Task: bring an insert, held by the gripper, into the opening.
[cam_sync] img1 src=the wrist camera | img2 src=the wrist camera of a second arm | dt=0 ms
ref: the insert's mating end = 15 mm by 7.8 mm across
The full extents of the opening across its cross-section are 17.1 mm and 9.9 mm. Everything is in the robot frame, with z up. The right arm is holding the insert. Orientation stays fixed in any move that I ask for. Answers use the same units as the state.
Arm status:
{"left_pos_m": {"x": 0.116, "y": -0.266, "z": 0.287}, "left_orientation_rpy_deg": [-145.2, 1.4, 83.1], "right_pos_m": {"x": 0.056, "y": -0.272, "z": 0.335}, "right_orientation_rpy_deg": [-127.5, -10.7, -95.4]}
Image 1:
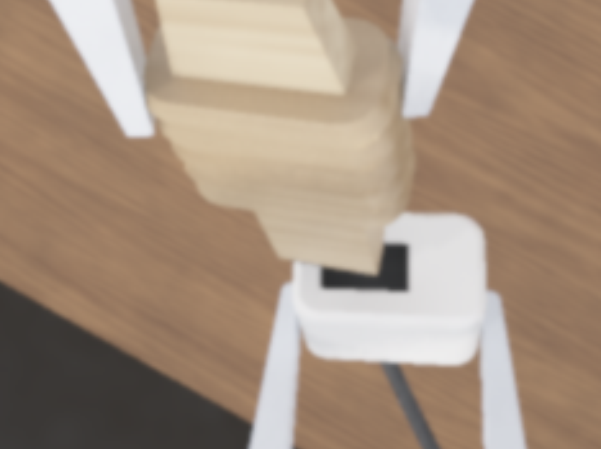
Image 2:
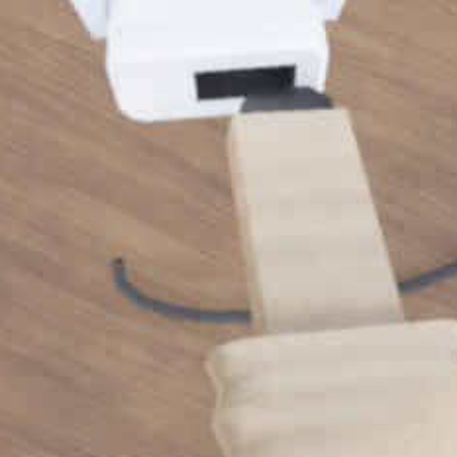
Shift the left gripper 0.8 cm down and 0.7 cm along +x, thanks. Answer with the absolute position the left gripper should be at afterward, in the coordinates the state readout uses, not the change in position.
{"x": 0.123, "y": -0.266, "z": 0.279}
